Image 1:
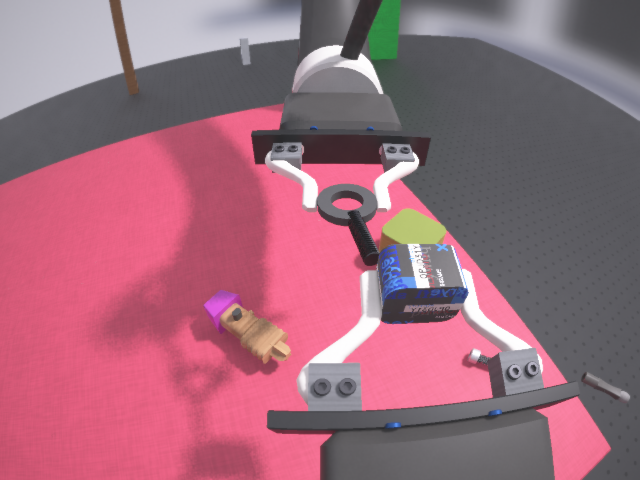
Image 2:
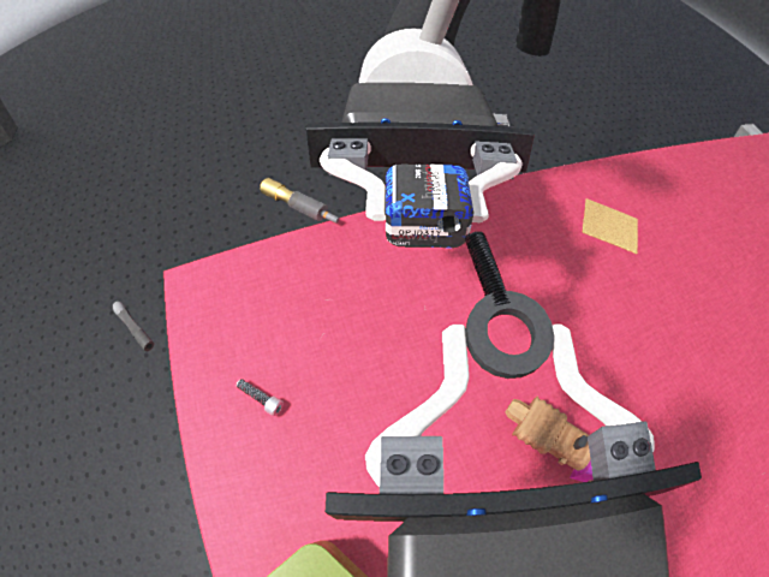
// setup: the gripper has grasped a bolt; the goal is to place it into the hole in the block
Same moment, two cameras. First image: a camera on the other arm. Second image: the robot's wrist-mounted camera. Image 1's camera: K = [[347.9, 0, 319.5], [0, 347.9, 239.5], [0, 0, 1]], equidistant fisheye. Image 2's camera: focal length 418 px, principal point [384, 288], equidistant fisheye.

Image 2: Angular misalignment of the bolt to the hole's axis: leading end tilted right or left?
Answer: Left
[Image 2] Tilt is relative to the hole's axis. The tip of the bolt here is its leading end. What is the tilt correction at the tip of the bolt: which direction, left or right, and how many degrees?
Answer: Right, 11°
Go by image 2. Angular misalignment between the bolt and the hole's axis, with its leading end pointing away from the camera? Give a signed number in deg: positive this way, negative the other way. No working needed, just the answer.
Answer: -7
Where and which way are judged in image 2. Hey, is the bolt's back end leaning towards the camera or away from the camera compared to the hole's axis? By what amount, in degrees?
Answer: Away, 7 degrees
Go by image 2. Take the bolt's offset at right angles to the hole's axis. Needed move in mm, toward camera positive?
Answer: 6 mm
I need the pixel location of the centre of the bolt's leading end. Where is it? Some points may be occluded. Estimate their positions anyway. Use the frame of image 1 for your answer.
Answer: [372, 259]
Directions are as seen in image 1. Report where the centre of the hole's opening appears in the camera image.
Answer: [398, 256]
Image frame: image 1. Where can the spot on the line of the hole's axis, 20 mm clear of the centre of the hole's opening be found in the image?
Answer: [391, 222]
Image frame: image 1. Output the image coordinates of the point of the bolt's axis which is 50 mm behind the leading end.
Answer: [341, 192]
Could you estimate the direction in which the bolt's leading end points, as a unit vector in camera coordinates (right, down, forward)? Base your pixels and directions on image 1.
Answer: [0.21, 0.66, -0.72]
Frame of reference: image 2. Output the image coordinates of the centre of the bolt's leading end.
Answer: [474, 237]
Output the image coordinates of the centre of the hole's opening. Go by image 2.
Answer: [449, 224]
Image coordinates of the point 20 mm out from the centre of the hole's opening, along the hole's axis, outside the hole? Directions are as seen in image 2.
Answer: [453, 268]
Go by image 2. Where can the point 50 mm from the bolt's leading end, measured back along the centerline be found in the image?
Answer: [519, 363]
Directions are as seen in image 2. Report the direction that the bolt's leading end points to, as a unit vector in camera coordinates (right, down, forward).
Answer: [-0.19, -0.85, 0.49]
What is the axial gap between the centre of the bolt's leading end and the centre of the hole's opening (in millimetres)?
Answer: 2 mm
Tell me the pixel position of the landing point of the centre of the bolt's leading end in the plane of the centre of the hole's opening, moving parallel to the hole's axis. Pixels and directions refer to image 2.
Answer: [474, 233]
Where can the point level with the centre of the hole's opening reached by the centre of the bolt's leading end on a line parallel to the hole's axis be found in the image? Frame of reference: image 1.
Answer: [373, 263]
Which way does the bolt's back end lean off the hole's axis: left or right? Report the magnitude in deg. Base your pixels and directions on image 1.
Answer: Left, 13 degrees
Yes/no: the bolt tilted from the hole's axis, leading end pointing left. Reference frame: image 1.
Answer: No
